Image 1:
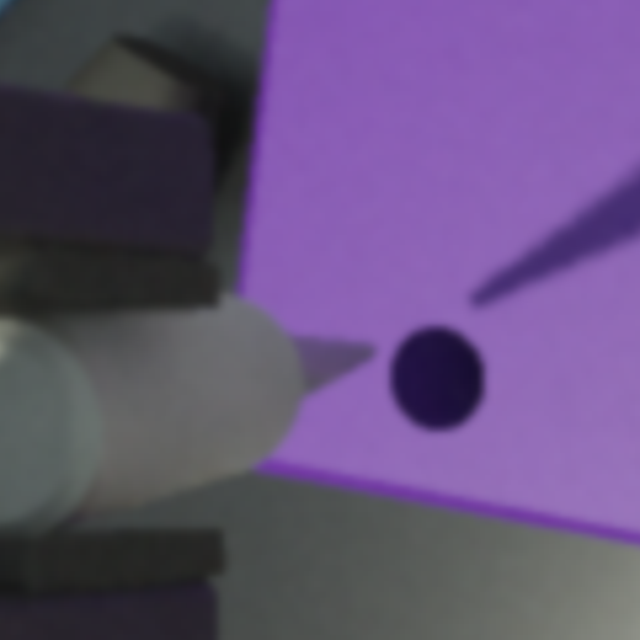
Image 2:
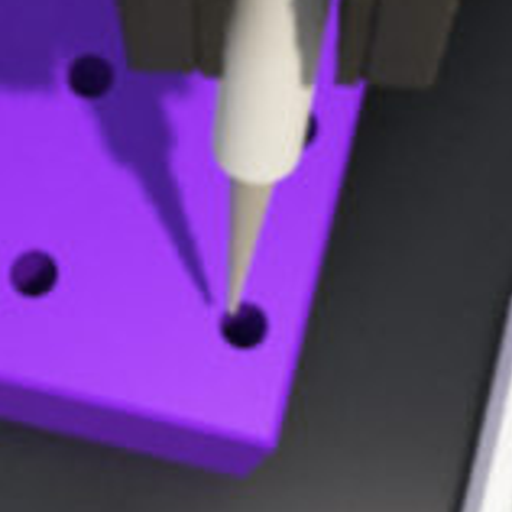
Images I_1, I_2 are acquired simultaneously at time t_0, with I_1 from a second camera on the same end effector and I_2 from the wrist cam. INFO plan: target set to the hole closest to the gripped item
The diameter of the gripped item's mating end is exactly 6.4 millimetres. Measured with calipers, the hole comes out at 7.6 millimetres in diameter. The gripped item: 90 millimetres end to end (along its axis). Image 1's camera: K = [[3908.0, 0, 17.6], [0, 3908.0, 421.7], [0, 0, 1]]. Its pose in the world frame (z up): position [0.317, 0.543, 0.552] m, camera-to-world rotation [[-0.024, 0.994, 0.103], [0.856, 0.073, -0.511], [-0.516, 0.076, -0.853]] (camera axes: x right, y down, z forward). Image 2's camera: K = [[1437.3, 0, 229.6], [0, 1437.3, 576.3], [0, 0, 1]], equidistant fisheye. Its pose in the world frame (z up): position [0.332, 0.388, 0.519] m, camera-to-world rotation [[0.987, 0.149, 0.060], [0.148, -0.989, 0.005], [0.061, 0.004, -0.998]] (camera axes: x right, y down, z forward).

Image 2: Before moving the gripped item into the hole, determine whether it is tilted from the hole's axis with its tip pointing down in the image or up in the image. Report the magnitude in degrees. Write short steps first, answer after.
Tip at [231, 310]
50 mm back along its center line: [259, 123]
If it were straight, that would be at [259, 228]
The difference has a component of 109.7 px up in the image
At about 8.53 px/mm, that's 109.7 / 8.53 = 12.9 mm
Its tail end leans asin(12.9 / 50) = 15° that way, so its tip points down in the image
So: Down, 15 deg
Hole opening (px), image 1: [437, 378]
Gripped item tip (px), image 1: [368, 351]
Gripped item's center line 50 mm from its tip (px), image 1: [193, 388]
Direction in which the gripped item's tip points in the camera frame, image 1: [0.28, -0.06, 0.96]
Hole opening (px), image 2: [243, 325]
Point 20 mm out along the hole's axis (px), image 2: [253, 301]
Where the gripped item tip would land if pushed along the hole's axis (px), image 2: [226, 323]
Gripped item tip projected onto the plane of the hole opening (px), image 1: [438, 341]
